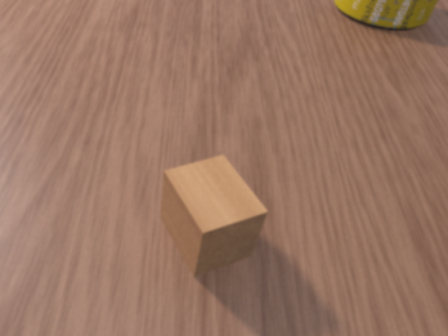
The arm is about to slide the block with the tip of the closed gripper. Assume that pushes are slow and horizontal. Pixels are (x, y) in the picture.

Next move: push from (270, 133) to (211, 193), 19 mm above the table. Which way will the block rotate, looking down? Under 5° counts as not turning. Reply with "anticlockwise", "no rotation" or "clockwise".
anticlockwise
